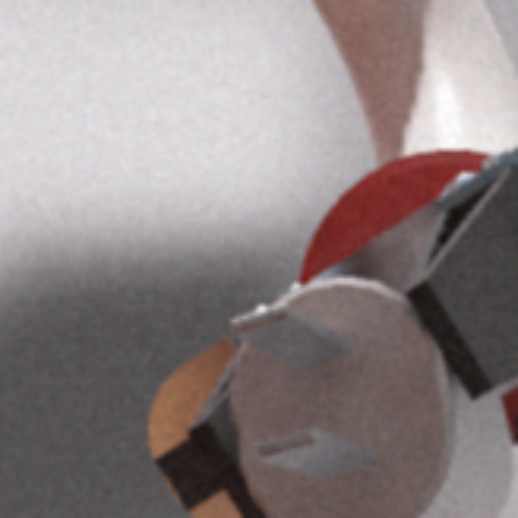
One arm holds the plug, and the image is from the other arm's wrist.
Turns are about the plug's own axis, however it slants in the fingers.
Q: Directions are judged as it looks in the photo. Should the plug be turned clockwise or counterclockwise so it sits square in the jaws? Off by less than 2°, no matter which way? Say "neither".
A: counterclockwise
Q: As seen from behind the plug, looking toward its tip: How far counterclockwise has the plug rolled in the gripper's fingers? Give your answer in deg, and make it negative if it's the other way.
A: 15
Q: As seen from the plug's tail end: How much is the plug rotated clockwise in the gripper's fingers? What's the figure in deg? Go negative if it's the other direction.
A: -15
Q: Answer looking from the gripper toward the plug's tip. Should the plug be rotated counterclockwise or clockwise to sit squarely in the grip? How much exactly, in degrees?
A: clockwise, 15°
